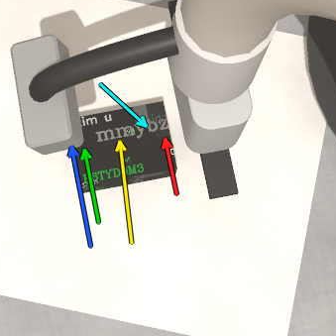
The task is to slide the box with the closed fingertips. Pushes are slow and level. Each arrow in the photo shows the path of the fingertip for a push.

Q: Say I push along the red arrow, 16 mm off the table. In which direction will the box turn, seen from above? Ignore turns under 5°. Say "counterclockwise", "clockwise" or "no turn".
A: counterclockwise
